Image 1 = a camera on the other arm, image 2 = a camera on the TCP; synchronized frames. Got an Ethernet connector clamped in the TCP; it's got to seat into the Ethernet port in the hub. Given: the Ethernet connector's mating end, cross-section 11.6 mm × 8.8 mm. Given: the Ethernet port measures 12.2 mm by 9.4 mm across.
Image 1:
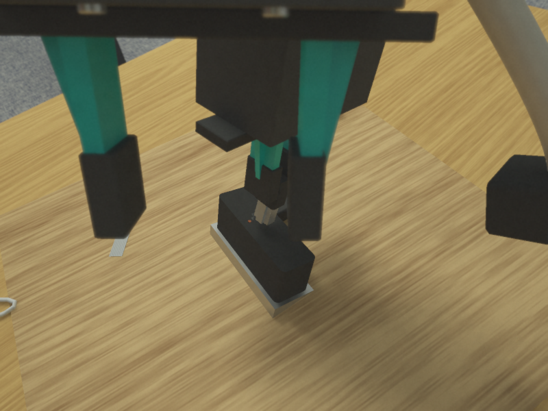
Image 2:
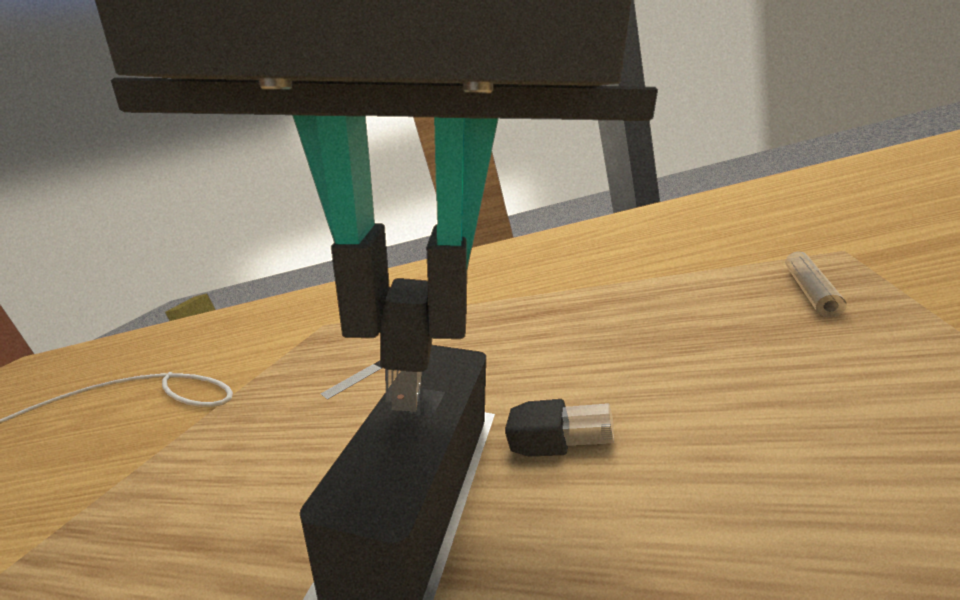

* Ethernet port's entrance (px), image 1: [260, 217]
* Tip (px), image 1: [263, 218]
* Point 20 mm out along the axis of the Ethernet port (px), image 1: [264, 193]
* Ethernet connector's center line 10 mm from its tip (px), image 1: [267, 206]
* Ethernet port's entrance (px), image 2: [427, 402]
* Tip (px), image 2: [406, 397]
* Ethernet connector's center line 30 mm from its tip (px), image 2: [408, 303]
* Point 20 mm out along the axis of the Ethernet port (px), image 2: [425, 344]
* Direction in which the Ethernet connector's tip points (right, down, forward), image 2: [-0.09, 0.88, 0.46]
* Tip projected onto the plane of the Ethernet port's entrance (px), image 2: [407, 416]
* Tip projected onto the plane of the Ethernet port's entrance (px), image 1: [262, 226]
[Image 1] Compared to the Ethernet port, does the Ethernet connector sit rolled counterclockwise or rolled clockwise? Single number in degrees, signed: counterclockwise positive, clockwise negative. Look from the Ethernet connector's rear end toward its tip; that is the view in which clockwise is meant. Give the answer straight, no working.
+14
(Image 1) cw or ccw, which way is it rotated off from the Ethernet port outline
ccw
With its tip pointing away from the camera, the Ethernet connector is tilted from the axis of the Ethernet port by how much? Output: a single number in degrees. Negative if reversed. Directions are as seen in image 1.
-1
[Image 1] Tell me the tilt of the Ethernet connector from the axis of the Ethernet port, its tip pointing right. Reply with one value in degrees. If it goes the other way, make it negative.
-5
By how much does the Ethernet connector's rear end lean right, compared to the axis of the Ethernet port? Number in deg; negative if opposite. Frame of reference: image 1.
+5
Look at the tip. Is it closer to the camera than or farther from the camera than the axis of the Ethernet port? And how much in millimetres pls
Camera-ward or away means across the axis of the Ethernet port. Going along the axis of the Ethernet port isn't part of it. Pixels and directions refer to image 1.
Closer, 7.9 mm
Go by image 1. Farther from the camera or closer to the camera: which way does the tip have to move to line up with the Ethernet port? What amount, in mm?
Farther, 7.9 mm
